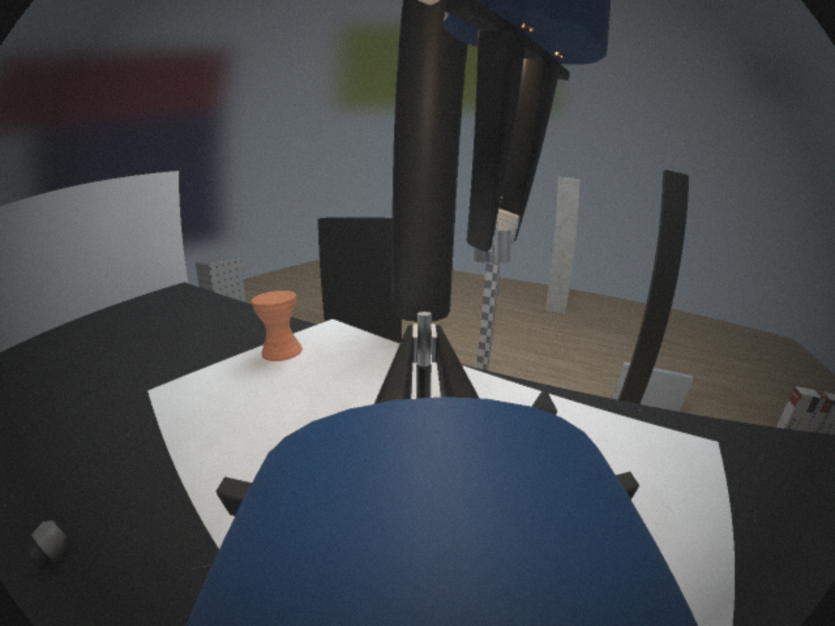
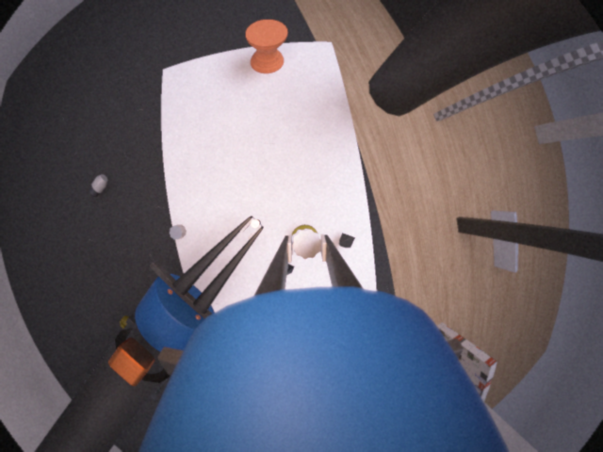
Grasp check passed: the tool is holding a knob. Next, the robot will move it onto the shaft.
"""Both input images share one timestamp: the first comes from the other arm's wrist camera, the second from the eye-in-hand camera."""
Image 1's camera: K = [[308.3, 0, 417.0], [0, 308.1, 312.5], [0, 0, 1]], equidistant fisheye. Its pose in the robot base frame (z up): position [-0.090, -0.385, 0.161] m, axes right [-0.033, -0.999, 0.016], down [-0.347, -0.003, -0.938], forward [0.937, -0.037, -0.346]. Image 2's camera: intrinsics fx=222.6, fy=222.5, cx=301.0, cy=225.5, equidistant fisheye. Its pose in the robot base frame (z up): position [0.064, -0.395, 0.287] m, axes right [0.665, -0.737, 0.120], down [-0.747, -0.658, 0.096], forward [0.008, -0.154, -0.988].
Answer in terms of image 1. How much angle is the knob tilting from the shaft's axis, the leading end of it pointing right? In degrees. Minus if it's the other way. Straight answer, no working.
1.8
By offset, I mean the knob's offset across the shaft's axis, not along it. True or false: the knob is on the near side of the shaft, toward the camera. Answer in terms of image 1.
False
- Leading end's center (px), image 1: [492, 260]
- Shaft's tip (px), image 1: [424, 313]
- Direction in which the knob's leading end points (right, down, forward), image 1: [0.04, 0.95, 0.30]
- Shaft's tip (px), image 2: [255, 223]
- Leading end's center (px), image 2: [304, 242]
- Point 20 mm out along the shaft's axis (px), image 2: [254, 223]
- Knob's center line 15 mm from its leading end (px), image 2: [307, 244]
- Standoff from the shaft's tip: 23.6 mm
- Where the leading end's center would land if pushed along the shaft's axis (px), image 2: [299, 239]
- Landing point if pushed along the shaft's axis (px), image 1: [490, 306]
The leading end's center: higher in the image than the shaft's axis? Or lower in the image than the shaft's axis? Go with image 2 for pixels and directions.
Lower
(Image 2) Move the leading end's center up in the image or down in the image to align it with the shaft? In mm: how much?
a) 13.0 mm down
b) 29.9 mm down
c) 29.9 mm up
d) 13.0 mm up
d
